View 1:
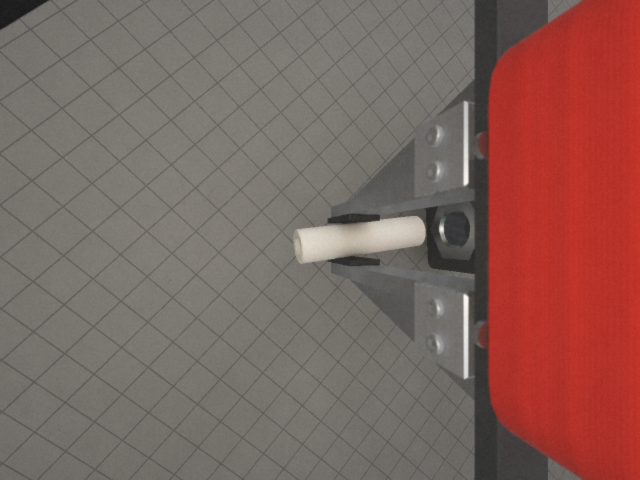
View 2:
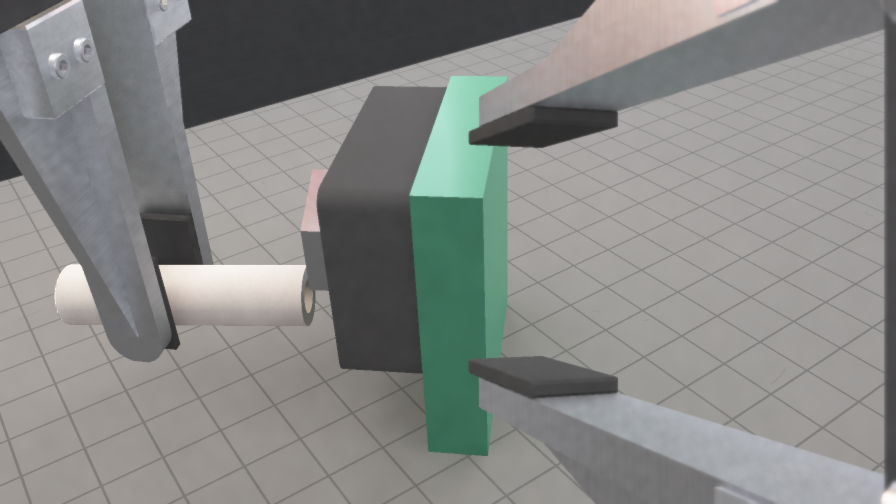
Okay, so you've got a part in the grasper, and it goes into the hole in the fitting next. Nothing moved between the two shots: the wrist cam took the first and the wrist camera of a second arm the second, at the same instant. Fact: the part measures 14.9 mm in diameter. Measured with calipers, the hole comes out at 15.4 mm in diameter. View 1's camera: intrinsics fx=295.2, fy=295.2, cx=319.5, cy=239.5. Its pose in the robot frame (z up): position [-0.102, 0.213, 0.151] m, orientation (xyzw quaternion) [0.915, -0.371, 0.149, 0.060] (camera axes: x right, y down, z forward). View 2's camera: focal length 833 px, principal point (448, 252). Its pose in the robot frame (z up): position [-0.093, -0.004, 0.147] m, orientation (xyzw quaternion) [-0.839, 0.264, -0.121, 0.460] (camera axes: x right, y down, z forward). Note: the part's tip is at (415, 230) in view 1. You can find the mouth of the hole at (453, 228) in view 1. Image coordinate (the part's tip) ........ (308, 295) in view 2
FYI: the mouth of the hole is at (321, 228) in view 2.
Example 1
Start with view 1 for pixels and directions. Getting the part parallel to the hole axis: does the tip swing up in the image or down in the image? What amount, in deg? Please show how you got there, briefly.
Tip at (415, 230)
50 mm back along its center line: (320, 243)
If it were straight, that would be at (319, 235)
The difference has a component of 8.5 px down in the image
At about 2.28 px/mm, that's 8.5 / 2.28 = 3.7 mm
Its back end leans asin(3.7 / 50) = 4° that way, so its tip points up in the image
So: 4 degrees down
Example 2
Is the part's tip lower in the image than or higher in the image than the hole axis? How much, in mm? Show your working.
Tip at (415, 230), hole at (453, 228)
Gap along the axis ≈ 5.5 mm
Pushed straight in, it lands at (425, 230)
Its miss has a component of 0.4 px down in the image
Scale that way ≈ 2.14 px/mm
Offset = 0.4 / 2.14 = 0.2 mm
So: 0.2 mm lower
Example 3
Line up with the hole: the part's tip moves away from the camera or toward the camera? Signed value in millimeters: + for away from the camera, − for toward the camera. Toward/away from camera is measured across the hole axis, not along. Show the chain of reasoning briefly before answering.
View 1: tip at (415, 230), hole at (453, 228)
View 2: tip at (308, 295), hole at (321, 228)
Let g be the gap along the axis, d the offset away from view 1's camera, and s the offset downward in view 1
s ≈ 0.2 mm
In view 1 it looks 17.1 mm out along the axis: 0.73 g + 0.68 d = 17.1
In view 2 it looks 2.4 mm out along the axis: 0.96 g - 0.15 d + 0.24 s = 2.4
Solving: g = 5.5 mm, d = 19.3 mm
So: -19.3
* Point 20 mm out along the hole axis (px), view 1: (415, 230)
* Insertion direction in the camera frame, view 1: [0.95, -0.05, 0.32]
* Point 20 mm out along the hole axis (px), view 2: (238, 225)
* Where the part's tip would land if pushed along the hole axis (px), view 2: (330, 296)
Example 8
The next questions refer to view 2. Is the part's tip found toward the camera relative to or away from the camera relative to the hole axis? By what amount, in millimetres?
10.8 mm away
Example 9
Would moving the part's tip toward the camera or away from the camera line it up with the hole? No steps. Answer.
Toward
